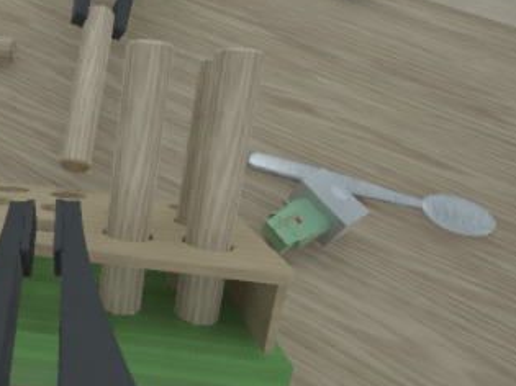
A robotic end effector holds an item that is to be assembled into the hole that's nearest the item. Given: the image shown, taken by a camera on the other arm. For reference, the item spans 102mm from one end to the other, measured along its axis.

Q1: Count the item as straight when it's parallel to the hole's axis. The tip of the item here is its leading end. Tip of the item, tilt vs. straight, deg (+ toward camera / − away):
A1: 31°

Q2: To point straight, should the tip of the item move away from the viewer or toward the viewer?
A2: away

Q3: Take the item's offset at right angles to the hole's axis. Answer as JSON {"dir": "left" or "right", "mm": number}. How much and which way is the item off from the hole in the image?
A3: {"dir": "right", "mm": 2.1}

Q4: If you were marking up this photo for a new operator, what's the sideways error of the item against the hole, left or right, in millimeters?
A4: Right, 2.1 mm

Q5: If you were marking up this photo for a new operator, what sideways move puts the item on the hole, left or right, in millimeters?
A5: Left, 2.1 mm

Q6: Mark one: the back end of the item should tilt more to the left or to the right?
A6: left
